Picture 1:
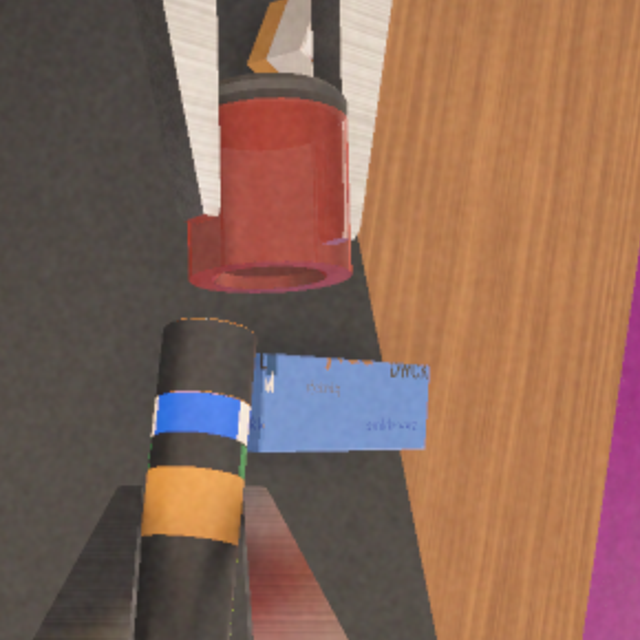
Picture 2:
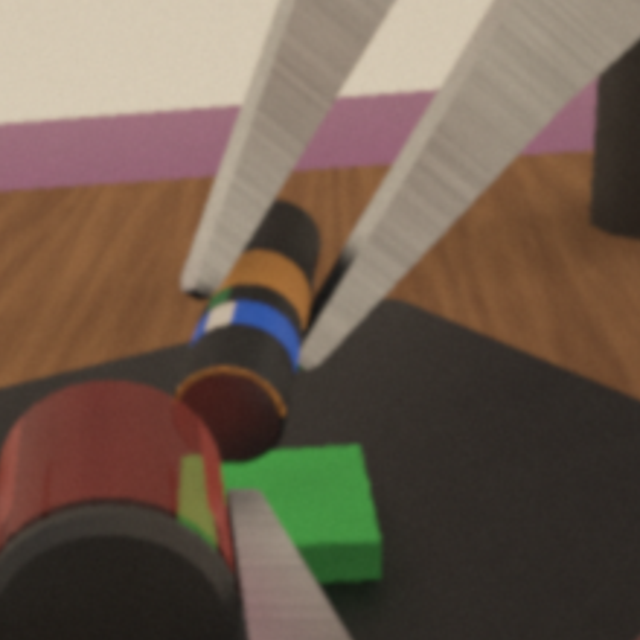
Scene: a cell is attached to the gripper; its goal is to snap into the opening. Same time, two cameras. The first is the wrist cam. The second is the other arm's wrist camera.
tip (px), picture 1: (210, 333)
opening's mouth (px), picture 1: (269, 278)
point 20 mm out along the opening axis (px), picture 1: (273, 401)
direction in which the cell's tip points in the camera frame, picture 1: [0.10, -0.97, 0.20]
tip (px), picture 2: (227, 418)
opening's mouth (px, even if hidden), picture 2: (109, 479)
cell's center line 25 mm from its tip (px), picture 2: (253, 320)
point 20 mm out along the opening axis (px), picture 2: (109, 399)
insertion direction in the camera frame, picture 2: [0.00, 0.53, -0.85]
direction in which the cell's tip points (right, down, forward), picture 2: [-0.21, 0.58, -0.78]
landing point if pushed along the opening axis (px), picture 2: (233, 461)
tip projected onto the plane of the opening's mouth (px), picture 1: (208, 266)

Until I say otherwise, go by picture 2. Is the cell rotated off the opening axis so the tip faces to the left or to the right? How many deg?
12.5° left

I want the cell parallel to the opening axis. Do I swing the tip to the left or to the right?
right

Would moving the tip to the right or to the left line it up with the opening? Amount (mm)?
14.7 mm left

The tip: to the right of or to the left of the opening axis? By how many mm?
14.7 mm right

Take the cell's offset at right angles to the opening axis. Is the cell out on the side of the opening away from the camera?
No

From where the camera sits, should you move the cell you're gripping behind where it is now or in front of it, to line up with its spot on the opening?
Behind

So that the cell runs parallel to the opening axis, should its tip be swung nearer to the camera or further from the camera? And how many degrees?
3.4° nearer

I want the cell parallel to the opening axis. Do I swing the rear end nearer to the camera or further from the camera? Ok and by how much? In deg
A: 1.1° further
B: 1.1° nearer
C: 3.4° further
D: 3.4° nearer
C

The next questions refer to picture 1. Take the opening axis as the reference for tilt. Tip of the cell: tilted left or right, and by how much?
Right by 6.5°

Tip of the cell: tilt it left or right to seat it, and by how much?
Left by 6.5°
